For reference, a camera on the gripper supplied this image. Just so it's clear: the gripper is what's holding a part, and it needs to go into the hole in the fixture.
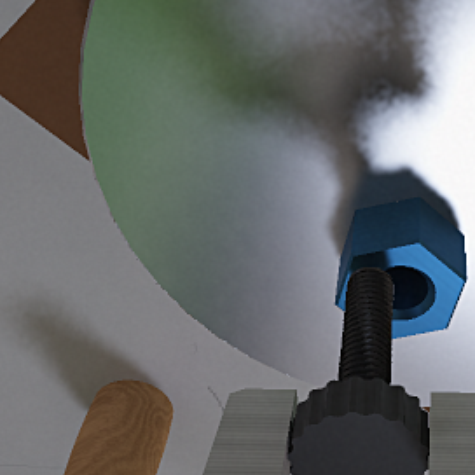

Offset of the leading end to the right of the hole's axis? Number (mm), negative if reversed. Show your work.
Leading end at (370, 283), hole at (400, 293)
Gap along the axis ≈ 2.2 mm
Pushed straight in, it lands at (371, 272)
Its miss has a component of 30.2 px to the left
Scale that way ≈ 7.76 px/mm
Offset = 30.2 / 7.76 = 3.9 mm
Answer: -3.9
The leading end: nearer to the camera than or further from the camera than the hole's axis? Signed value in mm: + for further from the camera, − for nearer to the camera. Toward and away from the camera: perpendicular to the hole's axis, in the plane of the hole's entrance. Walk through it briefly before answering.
Leading end at (370, 283), hole at (400, 293)
Gap along the axis ≈ 2.2 mm
Pushed straight in, it lands at (371, 272)
Its miss has a component of 20.2 px nearer to the camera
Scale that way ≈ 6.05 px/mm
Offset = 20.2 / 6.05 = 3.3 mm
Answer: -3.3
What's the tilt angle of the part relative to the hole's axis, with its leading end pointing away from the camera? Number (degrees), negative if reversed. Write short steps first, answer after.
Leading end at (370, 283)
20 mm back along its center line: (362, 410)
If it were straight, that would be at (361, 407)
The difference has a component of 3.0 px further from the camera
At about 6.7 px/mm, that's 3.0 / 6.7 = 0.4 mm
Its tail end leans asin(0.4 / 20) = 1° that way, so its leading end points nearer to the camera
Answer: -1
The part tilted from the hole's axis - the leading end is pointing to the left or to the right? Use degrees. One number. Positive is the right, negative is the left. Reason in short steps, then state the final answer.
Leading end at (370, 283)
20 mm back along its center line: (362, 410)
If it were straight, that would be at (361, 407)
The difference has a component of 0.9 px to the right
At about 9.4 px/mm, that's 0.9 / 9.4 = 0.1 mm
Its tail end leans asin(0.1 / 20) = 0° that way
Answer: 0
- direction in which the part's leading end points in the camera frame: [-0.02, -0.50, 0.87]
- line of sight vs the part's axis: 41°
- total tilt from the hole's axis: 1°
